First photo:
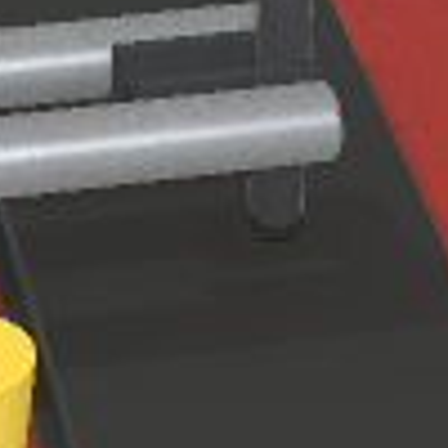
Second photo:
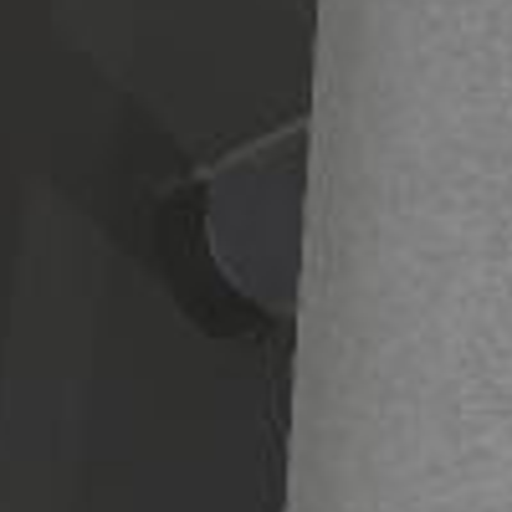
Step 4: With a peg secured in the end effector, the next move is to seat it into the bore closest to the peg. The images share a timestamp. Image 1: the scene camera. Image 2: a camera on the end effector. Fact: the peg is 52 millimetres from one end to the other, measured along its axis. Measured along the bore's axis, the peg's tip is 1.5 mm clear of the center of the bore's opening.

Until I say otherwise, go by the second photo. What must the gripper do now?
It's lined up and straight, so push it straight in.
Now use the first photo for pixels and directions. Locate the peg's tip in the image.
x=275, y=217
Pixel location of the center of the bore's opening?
x=275, y=226
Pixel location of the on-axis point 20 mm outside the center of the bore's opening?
x=280, y=104
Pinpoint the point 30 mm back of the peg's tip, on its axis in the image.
x=283, y=34
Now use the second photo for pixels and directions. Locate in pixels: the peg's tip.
x=243, y=244
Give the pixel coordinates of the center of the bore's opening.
x=219, y=255
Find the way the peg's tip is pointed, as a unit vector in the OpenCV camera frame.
[-0.80, 0.45, 0.41]
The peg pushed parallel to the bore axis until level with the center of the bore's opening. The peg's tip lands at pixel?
x=219, y=256
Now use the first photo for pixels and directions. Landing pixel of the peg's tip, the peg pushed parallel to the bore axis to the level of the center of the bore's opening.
x=275, y=226
